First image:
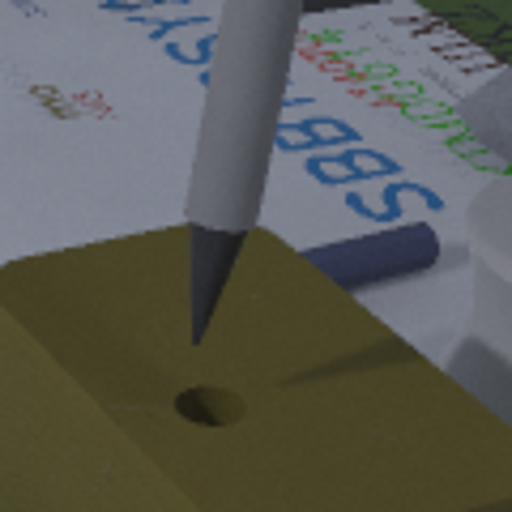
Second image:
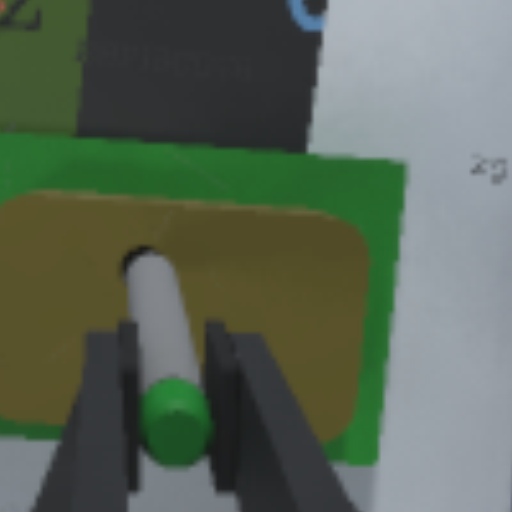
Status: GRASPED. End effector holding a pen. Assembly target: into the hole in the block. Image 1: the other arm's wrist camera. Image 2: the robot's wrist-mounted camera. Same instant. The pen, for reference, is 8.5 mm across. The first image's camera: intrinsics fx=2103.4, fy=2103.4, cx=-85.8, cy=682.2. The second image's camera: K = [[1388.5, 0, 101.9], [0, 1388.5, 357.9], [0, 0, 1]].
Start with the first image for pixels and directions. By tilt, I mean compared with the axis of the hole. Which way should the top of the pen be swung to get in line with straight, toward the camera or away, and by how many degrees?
Toward the camera, 7°
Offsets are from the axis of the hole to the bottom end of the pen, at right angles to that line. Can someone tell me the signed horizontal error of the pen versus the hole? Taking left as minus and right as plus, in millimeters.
-3 mm
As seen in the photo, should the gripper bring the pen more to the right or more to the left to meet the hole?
It should bring it more to the right.
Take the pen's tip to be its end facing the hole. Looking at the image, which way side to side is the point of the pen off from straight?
Left
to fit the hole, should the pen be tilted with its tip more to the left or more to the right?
right
